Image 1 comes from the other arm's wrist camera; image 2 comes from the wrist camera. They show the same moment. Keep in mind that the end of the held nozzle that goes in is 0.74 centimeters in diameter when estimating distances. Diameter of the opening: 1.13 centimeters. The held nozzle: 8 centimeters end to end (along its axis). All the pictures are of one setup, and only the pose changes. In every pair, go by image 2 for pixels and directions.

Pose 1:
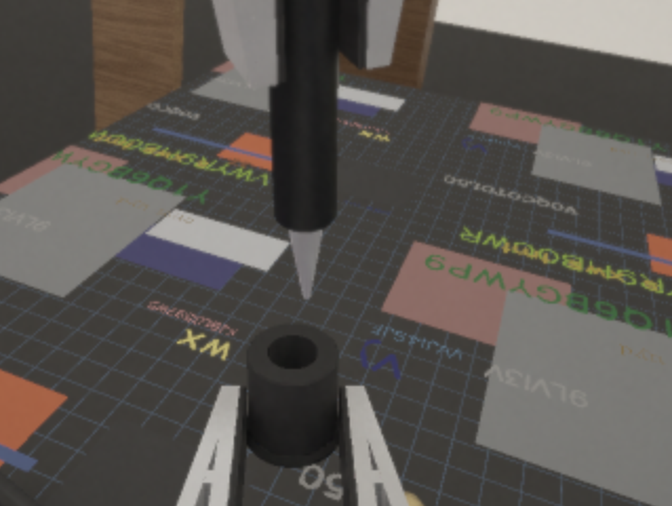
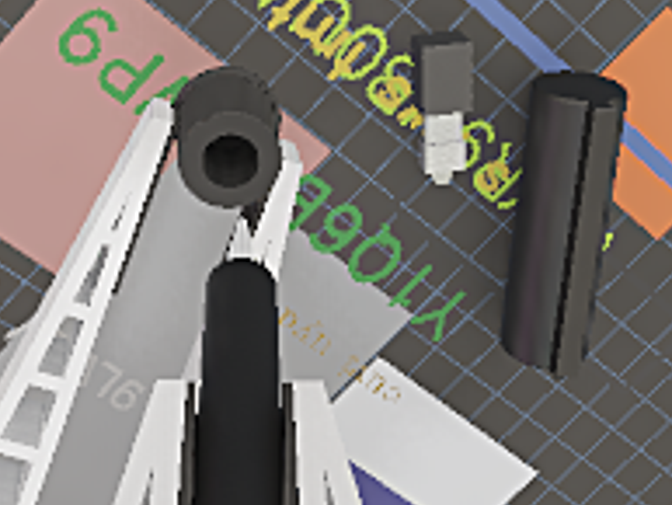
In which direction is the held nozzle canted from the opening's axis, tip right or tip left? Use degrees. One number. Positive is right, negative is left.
+4
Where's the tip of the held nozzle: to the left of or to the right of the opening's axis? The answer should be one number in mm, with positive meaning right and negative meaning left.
+1.0
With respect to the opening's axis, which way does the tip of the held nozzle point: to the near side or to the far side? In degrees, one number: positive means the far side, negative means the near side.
-5
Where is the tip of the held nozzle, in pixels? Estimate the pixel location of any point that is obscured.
(242, 221)
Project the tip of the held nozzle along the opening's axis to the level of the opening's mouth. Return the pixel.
(237, 181)

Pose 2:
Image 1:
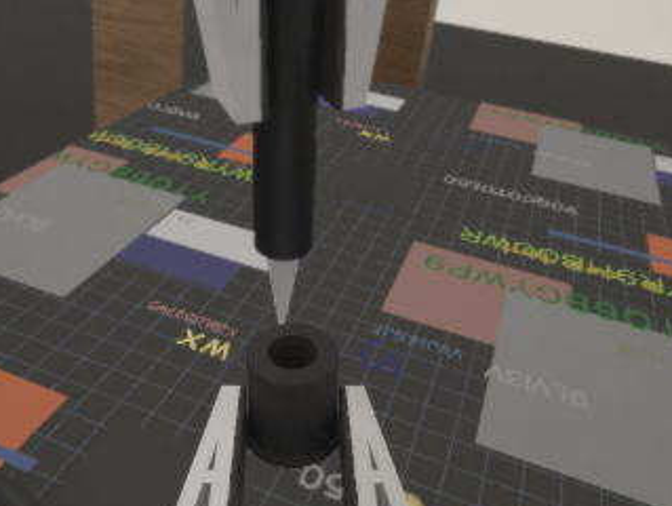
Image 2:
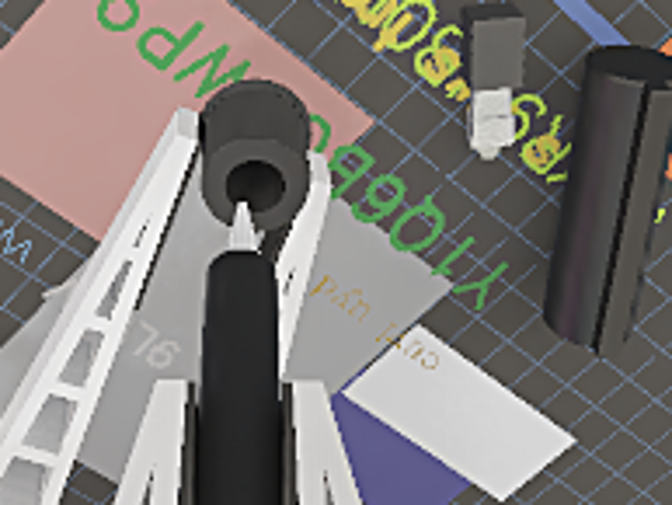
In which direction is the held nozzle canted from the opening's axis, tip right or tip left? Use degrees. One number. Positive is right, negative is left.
0
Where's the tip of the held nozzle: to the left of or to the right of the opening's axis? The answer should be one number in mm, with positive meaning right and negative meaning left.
-2.3
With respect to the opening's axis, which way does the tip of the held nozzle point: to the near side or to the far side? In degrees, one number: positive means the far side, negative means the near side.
-4
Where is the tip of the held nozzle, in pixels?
(242, 205)
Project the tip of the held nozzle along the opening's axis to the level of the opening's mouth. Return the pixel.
(243, 182)

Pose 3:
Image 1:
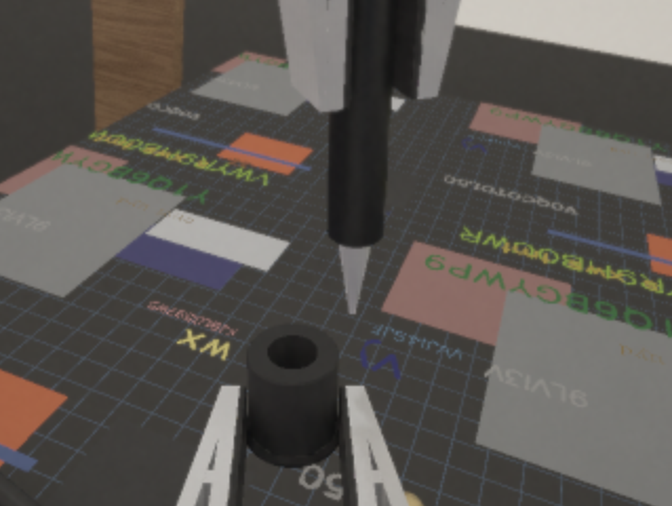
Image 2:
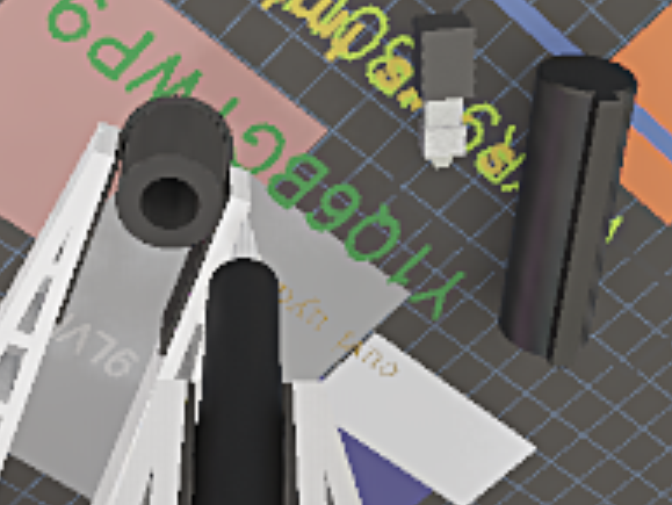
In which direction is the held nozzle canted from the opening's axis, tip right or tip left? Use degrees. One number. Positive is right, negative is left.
+1
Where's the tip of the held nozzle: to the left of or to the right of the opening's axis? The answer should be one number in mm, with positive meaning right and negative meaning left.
+14.1
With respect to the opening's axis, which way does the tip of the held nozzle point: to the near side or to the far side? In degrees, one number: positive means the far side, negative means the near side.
0
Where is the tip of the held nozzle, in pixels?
(245, 221)
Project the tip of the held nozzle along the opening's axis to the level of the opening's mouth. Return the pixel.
(245, 202)
